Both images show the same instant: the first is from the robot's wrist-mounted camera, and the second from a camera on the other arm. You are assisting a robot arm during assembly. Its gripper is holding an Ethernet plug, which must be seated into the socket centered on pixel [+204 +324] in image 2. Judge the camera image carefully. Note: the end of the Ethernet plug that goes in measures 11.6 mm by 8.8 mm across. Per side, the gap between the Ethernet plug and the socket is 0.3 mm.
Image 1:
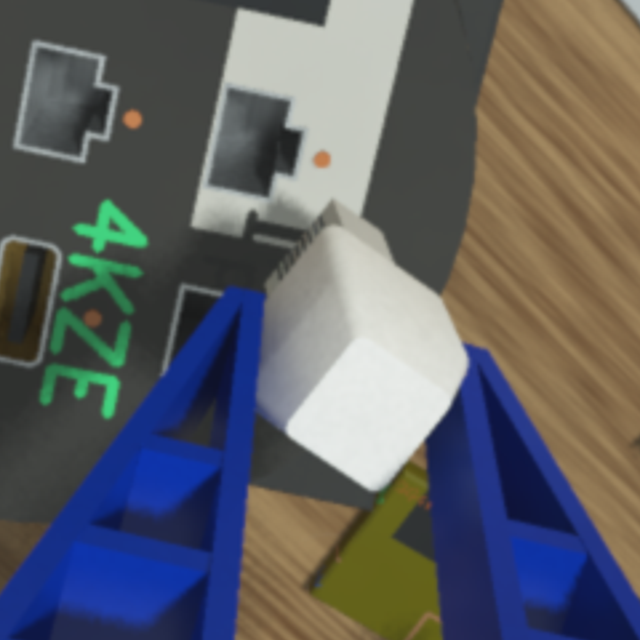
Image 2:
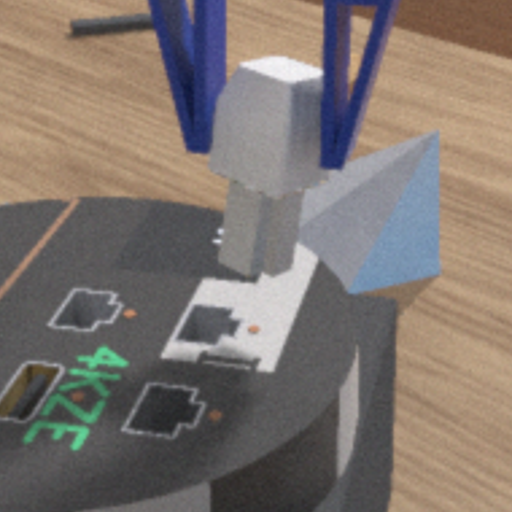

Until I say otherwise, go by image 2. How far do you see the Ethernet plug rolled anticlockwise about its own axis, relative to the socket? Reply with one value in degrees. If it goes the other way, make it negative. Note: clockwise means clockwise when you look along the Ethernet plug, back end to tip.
-26

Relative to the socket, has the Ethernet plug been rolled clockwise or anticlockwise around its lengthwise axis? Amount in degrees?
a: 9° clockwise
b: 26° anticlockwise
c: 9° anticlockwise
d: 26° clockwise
d

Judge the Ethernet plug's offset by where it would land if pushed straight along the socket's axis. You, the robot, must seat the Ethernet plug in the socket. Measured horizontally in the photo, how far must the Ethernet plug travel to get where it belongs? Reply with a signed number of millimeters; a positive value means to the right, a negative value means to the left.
-9 mm

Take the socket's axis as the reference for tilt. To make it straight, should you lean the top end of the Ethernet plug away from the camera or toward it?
toward

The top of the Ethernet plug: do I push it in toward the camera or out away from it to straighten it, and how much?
In toward the camera, 4 degrees

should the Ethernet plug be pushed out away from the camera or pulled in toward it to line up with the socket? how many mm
pushed out away from the camera, 7 mm

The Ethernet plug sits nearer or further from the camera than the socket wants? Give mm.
Nearer, 7 mm.
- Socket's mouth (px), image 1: x=248, y=143
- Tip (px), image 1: x=323, y=256
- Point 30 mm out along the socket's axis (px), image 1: x=223, y=268
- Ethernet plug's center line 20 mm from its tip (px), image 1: x=348, y=344
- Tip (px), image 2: x=255, y=262
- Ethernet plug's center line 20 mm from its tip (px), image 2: x=272, y=146
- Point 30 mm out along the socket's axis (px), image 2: x=199, y=164
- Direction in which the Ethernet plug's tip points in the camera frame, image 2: [-0.11, 0.94, 0.31]
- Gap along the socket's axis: 15 mm
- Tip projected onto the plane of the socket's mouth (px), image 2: x=257, y=344
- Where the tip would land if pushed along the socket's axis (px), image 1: x=327, y=193

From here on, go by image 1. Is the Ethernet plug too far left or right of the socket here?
right

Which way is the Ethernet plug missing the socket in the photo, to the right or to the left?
It's missing it to the right.
